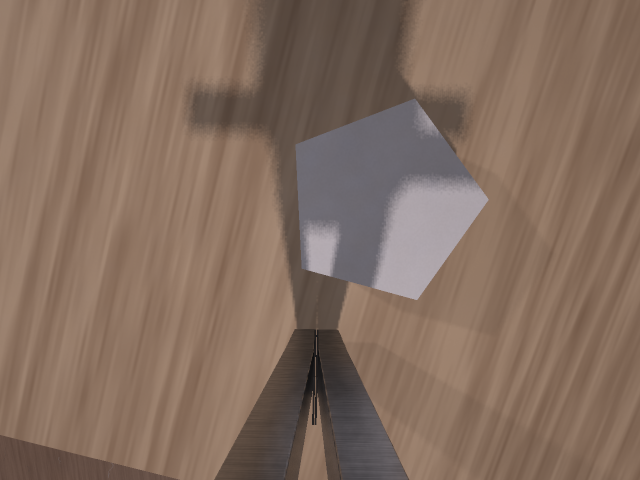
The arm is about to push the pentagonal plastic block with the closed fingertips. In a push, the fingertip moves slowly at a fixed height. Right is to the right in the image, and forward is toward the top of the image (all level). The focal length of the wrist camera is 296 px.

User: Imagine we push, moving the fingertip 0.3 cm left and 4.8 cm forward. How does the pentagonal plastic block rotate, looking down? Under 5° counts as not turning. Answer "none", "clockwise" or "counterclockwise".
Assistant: clockwise

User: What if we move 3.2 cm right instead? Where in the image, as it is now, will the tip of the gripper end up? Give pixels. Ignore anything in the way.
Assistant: (388, 346)

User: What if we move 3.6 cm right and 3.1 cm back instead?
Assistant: (395, 411)
